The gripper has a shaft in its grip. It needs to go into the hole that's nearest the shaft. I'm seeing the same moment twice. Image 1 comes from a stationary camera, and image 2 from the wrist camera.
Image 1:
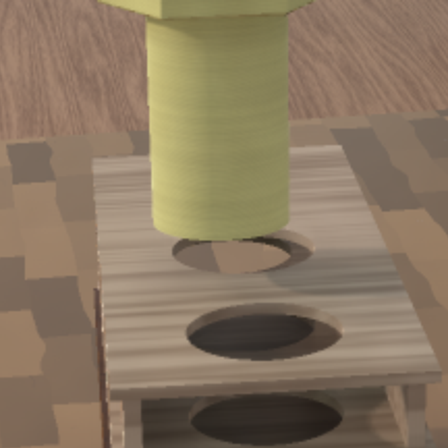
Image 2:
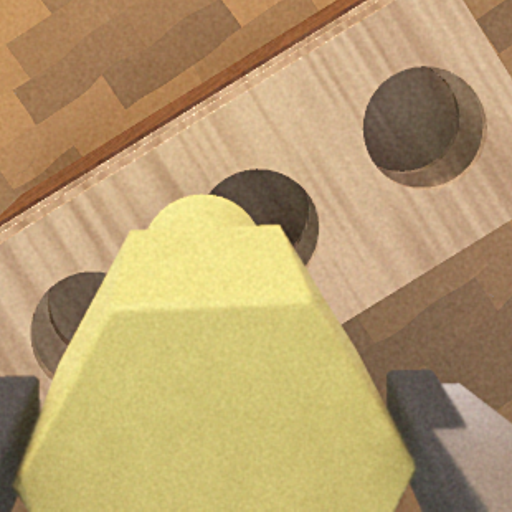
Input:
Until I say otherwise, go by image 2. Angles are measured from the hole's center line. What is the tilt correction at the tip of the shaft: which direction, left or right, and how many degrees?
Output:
Right, 2°
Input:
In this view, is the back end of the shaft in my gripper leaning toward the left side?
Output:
No
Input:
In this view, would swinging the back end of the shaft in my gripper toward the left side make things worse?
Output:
No
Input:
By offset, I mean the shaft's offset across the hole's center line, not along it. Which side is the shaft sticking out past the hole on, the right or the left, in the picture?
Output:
left
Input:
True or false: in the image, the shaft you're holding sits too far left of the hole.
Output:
True
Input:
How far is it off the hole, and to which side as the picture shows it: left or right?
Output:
12.4 mm to the left
